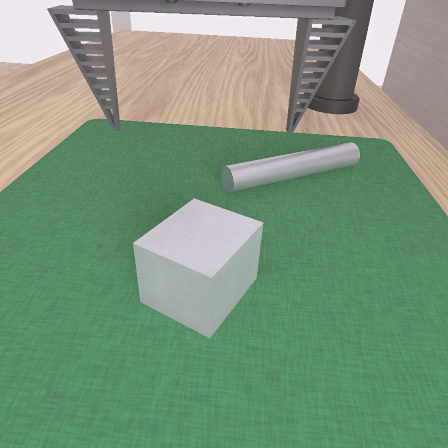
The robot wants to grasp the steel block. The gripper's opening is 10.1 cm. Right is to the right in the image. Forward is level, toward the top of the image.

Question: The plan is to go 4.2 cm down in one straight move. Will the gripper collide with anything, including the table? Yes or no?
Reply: No
